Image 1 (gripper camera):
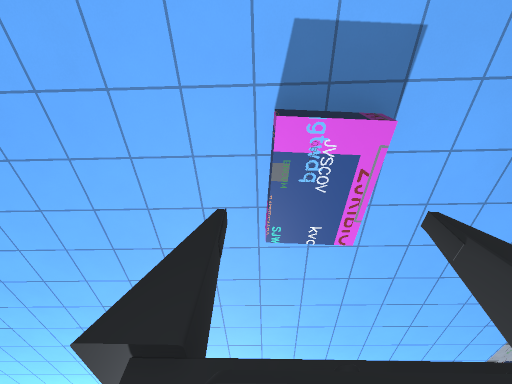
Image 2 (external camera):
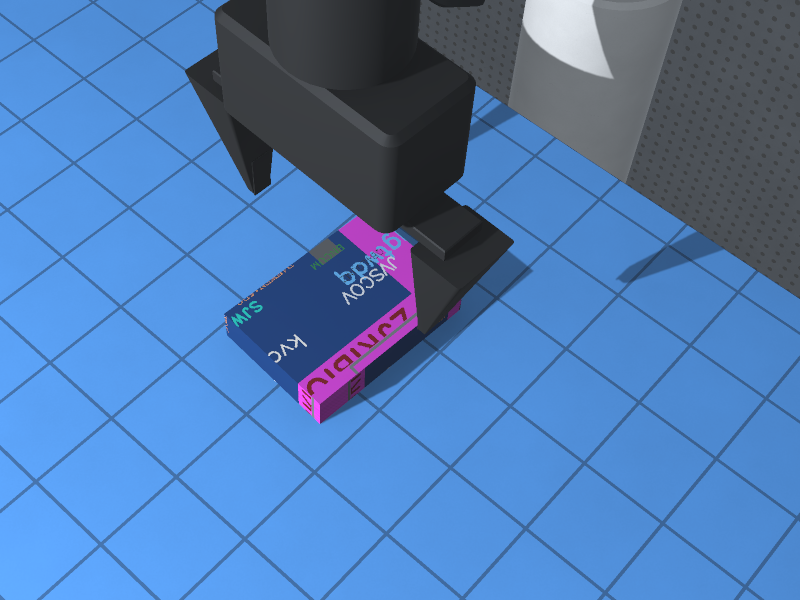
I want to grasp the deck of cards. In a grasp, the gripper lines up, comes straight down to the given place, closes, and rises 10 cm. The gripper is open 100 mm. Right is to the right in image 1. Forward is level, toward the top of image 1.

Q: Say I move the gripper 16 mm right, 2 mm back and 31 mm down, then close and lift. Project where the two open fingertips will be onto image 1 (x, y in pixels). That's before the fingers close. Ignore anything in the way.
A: (259, 188) and (418, 190)

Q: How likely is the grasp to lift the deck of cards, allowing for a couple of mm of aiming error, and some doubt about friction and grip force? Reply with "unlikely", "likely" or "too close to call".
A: too close to call

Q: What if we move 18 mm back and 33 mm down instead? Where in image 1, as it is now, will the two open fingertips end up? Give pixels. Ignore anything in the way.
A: (234, 207) and (383, 209)

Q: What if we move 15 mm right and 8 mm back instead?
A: (255, 228) and (446, 230)
